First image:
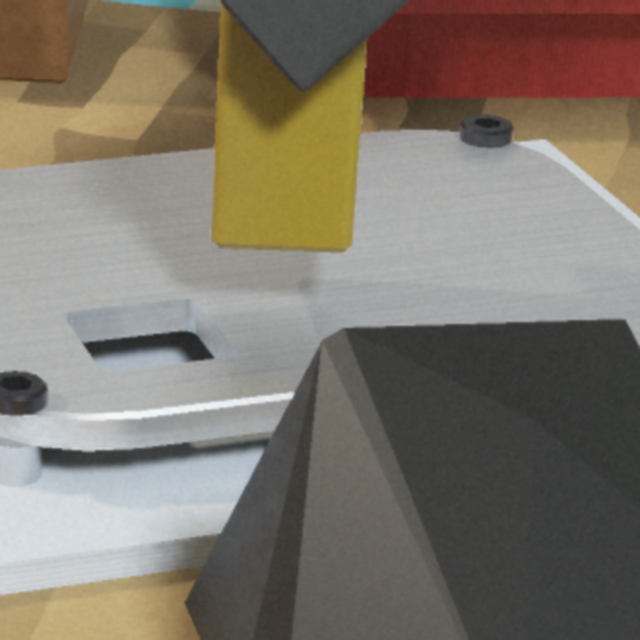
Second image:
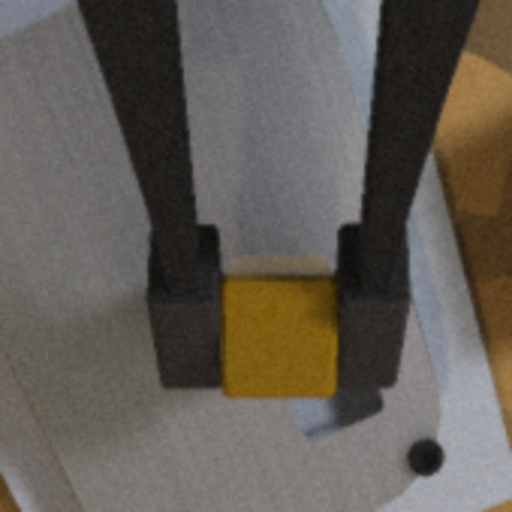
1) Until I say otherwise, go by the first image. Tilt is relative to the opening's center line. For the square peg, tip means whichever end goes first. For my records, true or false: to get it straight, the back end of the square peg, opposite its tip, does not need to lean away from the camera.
True

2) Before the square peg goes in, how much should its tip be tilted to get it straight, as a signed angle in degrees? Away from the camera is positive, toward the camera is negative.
+8°

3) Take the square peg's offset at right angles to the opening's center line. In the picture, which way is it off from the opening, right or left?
right

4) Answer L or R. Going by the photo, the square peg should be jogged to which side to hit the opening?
L

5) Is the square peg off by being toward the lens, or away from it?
Away from the lens, 9 mm.

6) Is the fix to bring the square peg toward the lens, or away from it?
Toward the lens, 9 mm.

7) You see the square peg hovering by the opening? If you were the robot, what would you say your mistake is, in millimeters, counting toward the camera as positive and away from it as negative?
-9 mm
